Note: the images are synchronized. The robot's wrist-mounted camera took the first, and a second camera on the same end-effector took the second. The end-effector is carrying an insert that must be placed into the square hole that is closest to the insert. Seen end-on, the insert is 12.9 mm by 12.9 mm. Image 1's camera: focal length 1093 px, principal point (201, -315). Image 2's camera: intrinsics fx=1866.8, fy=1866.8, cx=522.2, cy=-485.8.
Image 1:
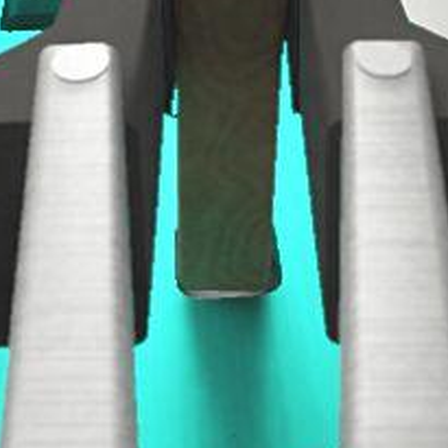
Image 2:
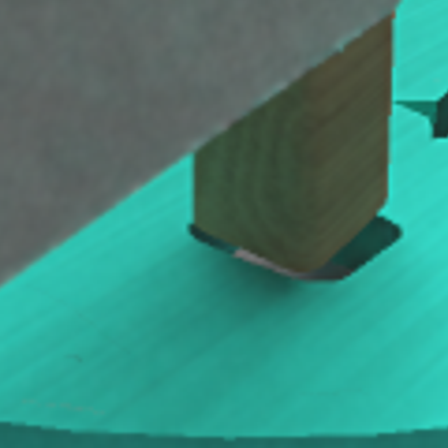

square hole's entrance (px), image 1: (227, 254)
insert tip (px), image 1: (223, 246)
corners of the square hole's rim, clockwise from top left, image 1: (174, 219), (272, 213), (284, 292), (177, 299)
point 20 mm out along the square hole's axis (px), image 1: (224, 136)
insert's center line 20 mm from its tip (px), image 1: (225, 156)
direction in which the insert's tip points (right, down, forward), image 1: [0.00, 0.86, 0.51]
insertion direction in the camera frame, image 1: [0.02, 0.96, 0.28]
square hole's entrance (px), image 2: (297, 228)
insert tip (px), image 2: (291, 206)
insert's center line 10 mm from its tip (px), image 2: (293, 103)
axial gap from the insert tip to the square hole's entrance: 1.9 mm
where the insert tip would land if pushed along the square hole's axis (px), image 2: (288, 228)
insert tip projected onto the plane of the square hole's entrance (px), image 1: (223, 257)
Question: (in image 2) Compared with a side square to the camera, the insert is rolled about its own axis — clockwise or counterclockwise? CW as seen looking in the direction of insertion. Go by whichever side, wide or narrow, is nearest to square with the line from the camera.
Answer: clockwise
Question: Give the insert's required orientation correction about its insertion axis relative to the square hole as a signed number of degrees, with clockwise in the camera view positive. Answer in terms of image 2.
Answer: -4°
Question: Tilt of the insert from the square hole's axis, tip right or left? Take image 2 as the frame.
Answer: right
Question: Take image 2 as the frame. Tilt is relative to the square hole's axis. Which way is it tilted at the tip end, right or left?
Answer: right
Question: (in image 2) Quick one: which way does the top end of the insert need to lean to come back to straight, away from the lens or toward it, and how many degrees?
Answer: Away from the lens, 13°
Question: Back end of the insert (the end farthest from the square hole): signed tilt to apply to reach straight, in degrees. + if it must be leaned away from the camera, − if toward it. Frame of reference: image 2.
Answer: 13°
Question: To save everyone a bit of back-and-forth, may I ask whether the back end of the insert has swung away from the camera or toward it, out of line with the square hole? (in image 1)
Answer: Toward
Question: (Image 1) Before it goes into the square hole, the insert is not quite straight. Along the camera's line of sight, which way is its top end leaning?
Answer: Toward the camera
